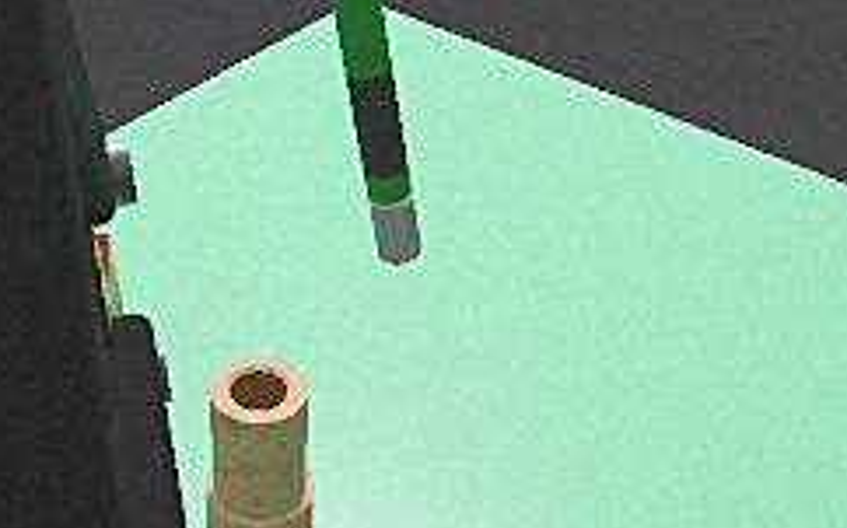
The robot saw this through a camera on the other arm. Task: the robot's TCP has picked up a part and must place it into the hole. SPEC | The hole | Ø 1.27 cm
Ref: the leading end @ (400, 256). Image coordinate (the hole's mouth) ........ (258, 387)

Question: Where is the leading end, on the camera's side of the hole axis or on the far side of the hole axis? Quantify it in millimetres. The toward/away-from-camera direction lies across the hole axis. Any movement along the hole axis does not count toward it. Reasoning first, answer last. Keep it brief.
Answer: Leading end at (400, 256), hole at (258, 387)
Gap along the axis ≈ 25.1 mm
Pushed straight in, it lands at (392, 344)
Its miss has a component of 48.7 px away from the camera
Scale that way ≈ 3.07 px/mm
Offset = 48.7 / 3.07 = 15.9 mm
Answer: Far side, 15.9 mm
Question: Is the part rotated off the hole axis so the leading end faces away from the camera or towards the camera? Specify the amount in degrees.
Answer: Towards, 8°
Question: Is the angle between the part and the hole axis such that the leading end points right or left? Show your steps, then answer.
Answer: Leading end at (400, 256)
50 mm back along its center line: (361, 31)
If it were straight, that would be at (421, 40)
The difference has a component of 58.7 px left
At about 5.52 px/mm, that's 58.7 / 5.52 = 10.6 mm
Its back end leans asin(10.6 / 50) = 12° that way, so its leading end points right
Answer: Right
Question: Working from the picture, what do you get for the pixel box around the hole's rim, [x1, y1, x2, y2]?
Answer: [229, 368, 287, 407]
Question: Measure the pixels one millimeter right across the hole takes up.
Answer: 4.6
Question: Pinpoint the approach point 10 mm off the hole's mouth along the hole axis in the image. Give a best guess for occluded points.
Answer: (258, 354)
